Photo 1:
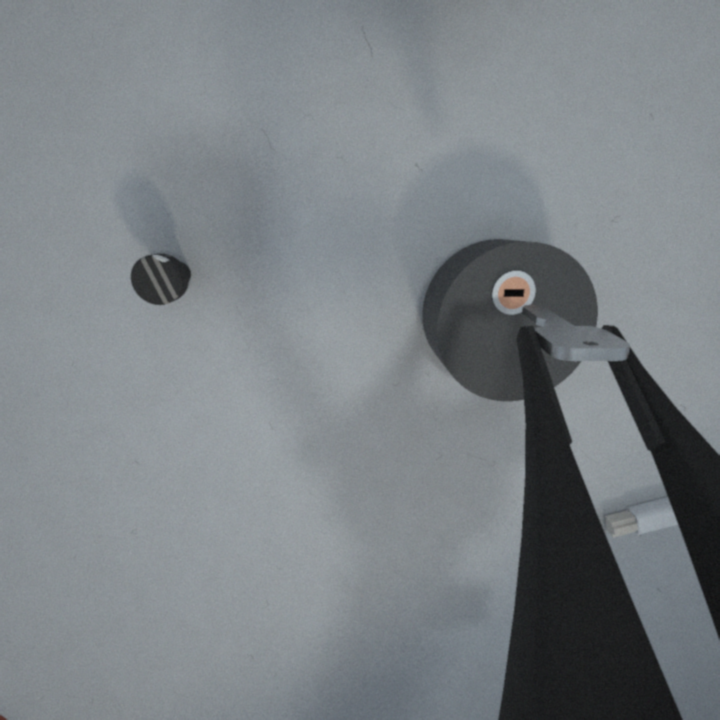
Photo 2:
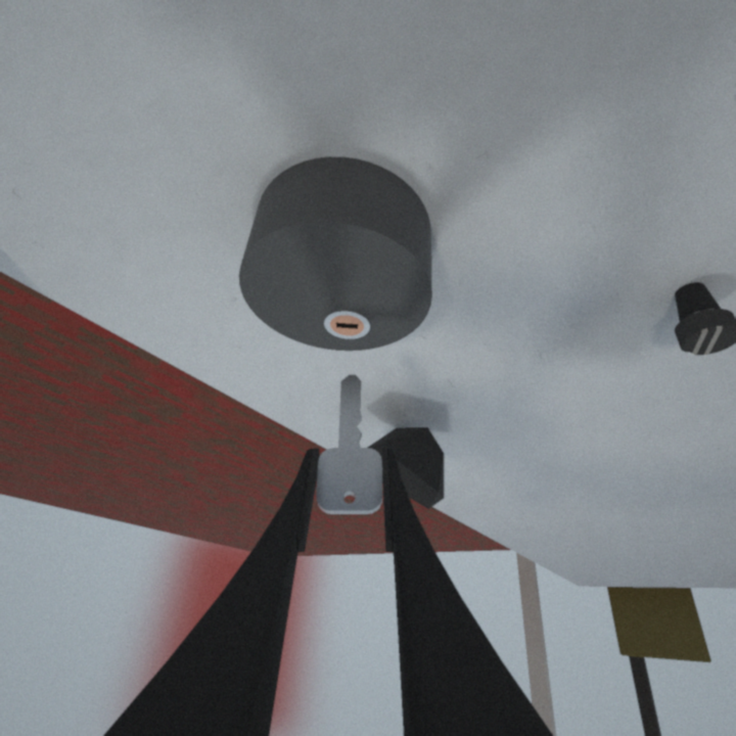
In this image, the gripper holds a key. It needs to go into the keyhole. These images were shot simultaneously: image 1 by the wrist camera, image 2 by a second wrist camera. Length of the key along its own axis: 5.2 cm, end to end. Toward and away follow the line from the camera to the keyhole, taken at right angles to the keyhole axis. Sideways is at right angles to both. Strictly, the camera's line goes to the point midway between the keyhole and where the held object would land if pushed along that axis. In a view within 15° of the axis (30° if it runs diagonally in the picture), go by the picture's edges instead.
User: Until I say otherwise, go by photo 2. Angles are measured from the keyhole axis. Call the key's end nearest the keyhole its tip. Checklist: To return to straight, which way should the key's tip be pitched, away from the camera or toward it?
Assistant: The tip should be pitched 3.7° toward the camera.
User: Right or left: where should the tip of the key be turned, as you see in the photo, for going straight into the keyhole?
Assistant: right
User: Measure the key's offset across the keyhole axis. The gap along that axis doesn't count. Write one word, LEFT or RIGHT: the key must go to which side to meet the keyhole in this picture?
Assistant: LEFT
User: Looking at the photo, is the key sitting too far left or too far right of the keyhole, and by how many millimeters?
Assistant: Too far right, 4.3 mm
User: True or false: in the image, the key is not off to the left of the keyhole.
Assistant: True
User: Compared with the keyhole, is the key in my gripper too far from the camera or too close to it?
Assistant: It's too close to the camera.
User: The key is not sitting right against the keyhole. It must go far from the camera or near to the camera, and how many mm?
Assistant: Far from the camera, by 2.3 mm.
